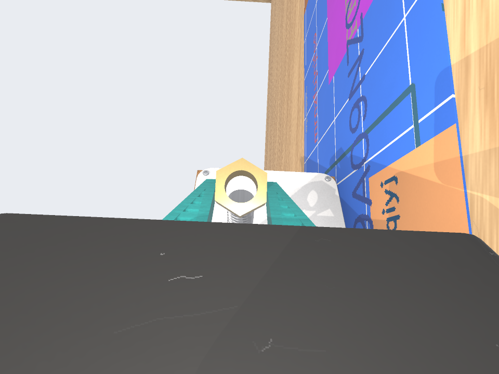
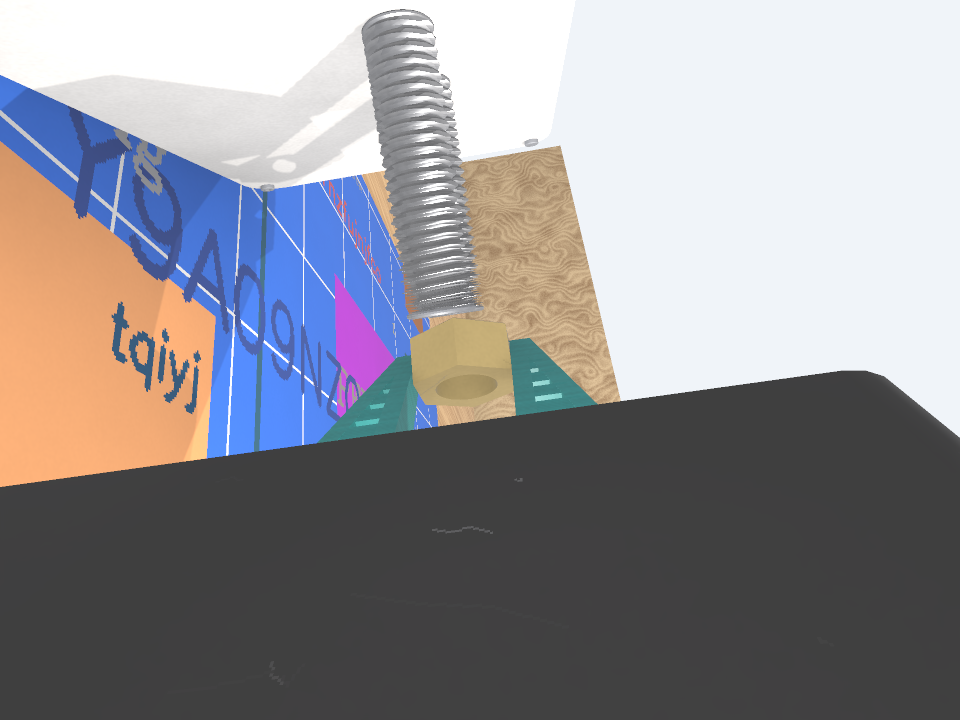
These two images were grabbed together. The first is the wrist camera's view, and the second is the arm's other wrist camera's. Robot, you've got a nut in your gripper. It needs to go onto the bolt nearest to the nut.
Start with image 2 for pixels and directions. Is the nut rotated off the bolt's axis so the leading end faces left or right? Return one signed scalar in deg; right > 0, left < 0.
+2
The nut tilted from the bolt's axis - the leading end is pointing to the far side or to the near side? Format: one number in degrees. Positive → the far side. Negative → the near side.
+30
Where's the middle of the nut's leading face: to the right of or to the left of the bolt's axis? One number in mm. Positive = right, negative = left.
0
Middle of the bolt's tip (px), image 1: [241, 199]
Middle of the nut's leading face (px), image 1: [241, 190]
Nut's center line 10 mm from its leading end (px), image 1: [241, 186]
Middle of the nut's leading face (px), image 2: [461, 342]
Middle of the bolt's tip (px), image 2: [456, 314]
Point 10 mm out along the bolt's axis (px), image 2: [463, 362]
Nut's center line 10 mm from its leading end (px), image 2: [466, 386]
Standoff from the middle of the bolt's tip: 6 mm
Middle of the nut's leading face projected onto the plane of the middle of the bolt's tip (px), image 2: [457, 313]
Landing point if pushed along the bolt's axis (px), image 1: [240, 199]
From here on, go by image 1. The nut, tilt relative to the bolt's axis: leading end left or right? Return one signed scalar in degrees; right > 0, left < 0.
+1
